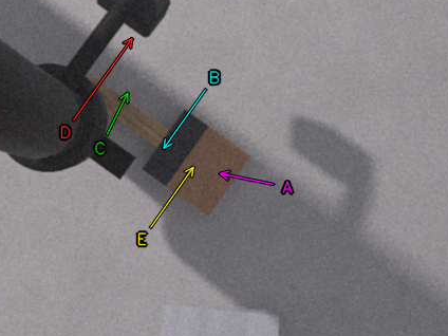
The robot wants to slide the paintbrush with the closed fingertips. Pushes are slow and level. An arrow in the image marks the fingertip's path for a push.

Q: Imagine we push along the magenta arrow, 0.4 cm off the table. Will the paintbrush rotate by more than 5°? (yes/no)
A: no
